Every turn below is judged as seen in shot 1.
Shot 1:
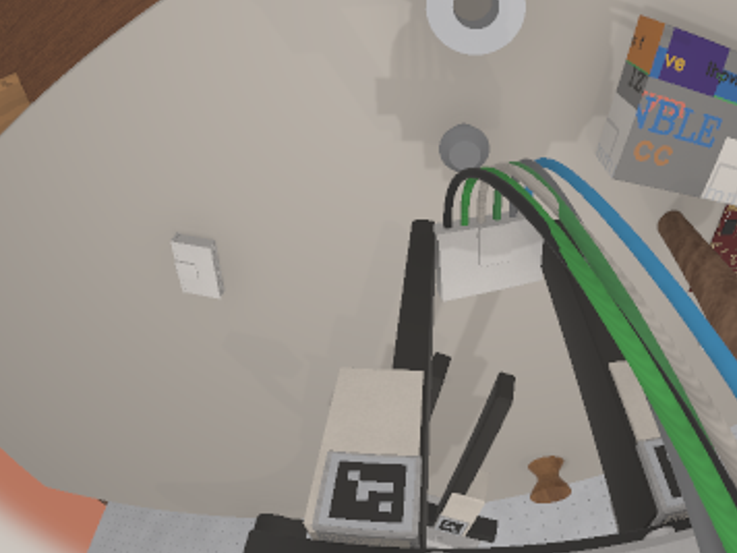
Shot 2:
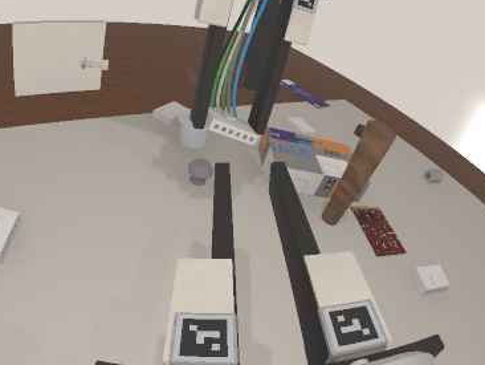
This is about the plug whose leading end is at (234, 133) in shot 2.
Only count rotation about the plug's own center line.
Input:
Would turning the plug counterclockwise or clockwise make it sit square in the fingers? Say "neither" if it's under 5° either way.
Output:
Clockwise

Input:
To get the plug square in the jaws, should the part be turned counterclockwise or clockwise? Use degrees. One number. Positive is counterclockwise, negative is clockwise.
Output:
-16
